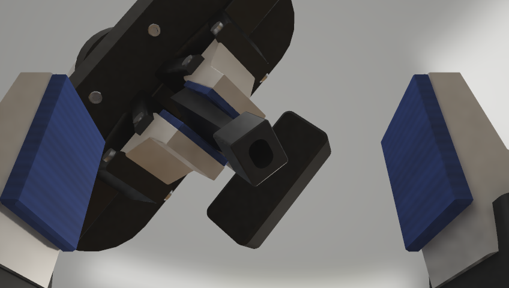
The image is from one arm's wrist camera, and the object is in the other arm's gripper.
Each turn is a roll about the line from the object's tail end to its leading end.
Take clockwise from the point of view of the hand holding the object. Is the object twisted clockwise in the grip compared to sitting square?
no

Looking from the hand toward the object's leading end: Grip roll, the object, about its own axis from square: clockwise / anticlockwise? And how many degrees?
17 degrees anticlockwise

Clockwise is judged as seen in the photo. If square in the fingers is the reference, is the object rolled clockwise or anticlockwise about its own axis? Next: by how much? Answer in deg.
17 degrees clockwise
